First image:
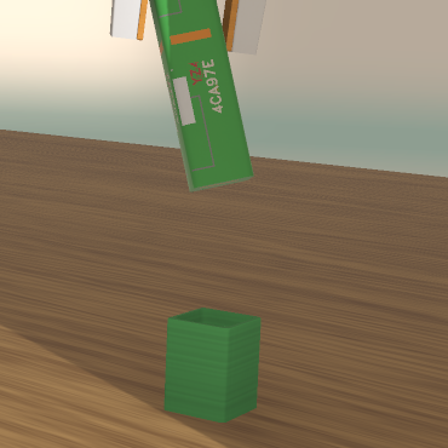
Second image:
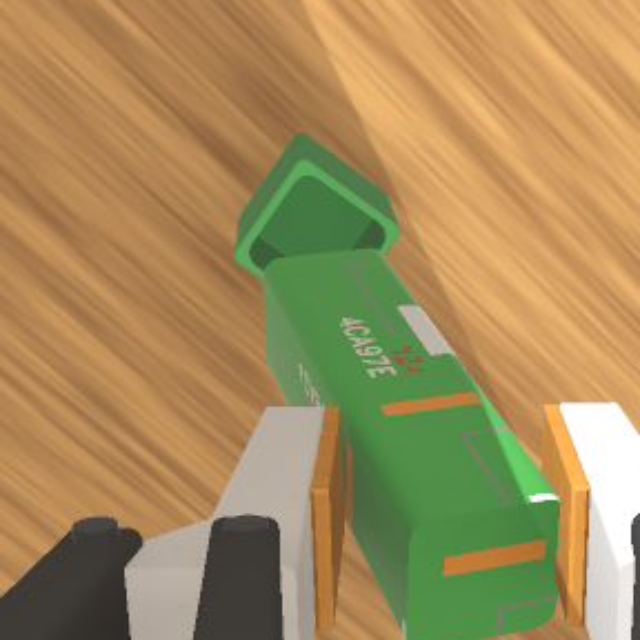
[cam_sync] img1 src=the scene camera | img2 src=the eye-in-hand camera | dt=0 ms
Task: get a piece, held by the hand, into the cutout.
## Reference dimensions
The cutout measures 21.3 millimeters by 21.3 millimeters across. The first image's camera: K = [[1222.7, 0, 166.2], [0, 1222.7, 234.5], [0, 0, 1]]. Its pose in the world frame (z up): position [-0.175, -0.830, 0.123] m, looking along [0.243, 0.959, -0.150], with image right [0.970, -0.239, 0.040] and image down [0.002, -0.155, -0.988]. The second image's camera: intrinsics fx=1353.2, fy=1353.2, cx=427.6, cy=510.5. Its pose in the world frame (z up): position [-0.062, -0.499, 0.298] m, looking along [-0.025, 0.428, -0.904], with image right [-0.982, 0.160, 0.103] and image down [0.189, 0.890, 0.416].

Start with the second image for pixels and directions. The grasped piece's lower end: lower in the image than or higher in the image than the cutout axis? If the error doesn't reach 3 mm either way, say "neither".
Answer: neither
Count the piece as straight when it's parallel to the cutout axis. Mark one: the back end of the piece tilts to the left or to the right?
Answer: right
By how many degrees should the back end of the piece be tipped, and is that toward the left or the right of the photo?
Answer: 13°, toward the left.
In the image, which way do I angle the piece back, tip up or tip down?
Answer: Tip down
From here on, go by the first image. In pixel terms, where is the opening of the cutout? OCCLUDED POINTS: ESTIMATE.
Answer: x=214, y=317
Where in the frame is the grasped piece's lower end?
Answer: x=221, y=184
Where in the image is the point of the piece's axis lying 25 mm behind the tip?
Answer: x=206, y=112
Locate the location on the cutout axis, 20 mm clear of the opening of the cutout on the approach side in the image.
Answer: x=217, y=260
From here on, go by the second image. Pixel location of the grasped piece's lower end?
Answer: x=325, y=310
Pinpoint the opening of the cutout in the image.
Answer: x=317, y=244
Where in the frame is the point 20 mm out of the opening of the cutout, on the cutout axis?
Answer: x=320, y=270
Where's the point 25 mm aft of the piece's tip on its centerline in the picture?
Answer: x=369, y=383
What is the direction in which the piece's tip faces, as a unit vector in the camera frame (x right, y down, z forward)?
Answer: [-0.33, -0.56, 0.76]
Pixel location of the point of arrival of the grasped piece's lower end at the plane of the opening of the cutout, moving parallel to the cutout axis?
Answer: x=317, y=244
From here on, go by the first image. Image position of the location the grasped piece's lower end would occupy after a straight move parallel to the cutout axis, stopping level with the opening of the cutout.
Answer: x=215, y=317
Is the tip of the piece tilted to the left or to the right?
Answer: The tip is tilted to the right.
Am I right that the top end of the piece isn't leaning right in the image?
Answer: Yes
